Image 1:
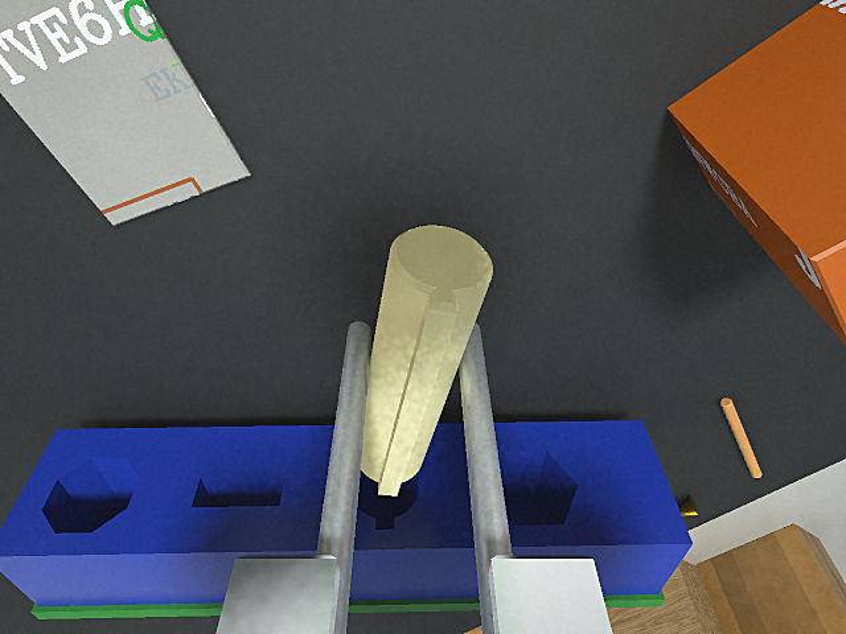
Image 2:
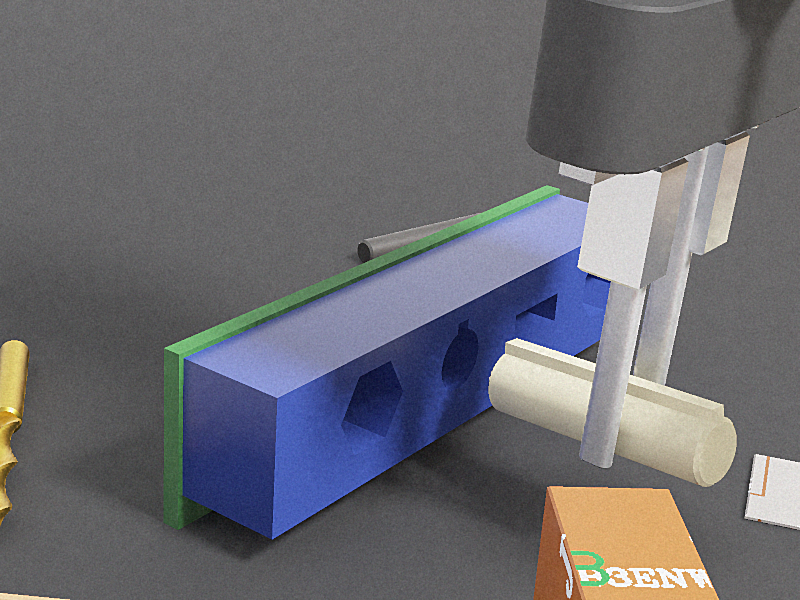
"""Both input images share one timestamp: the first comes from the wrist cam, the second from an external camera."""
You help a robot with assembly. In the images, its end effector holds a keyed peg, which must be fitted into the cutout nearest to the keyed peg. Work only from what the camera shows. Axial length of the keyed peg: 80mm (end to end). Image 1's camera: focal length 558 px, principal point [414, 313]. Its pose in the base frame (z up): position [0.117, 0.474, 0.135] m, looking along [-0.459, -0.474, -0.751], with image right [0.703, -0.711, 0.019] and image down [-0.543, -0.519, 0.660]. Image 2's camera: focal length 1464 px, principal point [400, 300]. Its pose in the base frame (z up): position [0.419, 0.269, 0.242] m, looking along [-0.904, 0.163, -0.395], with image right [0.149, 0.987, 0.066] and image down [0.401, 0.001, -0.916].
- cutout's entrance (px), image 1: [385, 488]
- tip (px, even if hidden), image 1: [388, 453]
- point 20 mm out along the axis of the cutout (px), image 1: [383, 451]
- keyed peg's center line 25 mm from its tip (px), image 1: [401, 407]
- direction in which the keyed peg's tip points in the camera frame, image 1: [-0.17, 0.66, 0.73]
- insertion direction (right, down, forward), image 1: [0.00, 0.75, 0.66]
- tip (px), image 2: [507, 379]
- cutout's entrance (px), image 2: [460, 359]
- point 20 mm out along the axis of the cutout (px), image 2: [511, 379]
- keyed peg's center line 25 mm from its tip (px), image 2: [568, 400]
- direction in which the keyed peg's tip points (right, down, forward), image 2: [-0.69, -0.22, 0.68]
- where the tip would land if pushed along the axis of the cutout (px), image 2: [457, 360]
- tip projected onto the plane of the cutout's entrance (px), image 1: [390, 488]

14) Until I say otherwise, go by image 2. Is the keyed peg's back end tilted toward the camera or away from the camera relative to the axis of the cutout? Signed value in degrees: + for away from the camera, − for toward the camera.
-11

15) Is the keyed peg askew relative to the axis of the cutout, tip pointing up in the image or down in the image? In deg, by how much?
down, 1°

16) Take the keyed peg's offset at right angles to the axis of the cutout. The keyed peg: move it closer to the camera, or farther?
Farther

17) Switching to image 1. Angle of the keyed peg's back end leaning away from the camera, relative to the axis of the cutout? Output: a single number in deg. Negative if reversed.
-7

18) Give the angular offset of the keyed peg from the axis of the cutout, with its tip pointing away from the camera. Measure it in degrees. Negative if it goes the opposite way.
7
